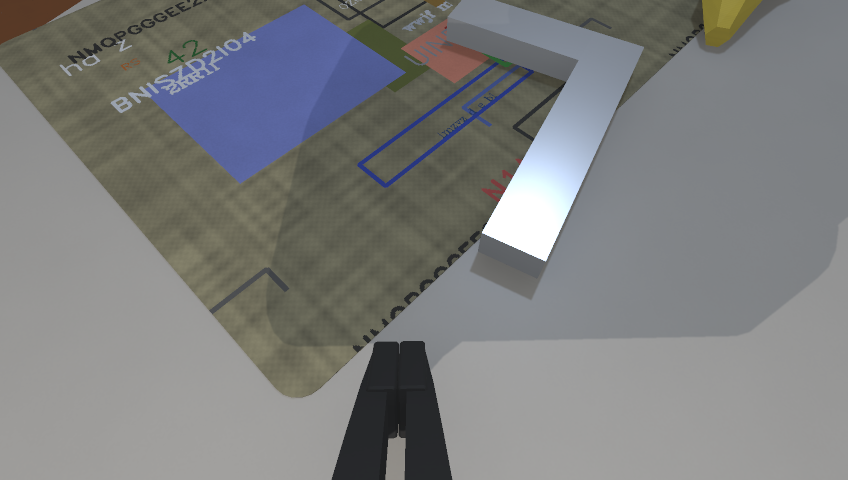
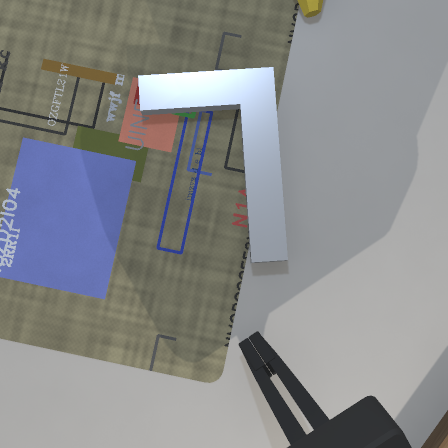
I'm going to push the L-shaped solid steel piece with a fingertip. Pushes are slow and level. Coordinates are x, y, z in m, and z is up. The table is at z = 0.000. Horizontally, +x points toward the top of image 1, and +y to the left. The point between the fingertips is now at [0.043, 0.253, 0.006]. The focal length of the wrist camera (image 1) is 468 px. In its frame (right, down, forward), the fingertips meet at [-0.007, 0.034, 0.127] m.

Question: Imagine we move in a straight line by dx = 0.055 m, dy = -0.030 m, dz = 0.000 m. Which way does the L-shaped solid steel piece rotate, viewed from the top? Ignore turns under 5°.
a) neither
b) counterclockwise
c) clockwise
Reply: a

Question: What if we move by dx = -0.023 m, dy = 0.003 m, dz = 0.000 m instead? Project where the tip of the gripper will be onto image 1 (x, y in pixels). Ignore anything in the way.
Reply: [384, 456]
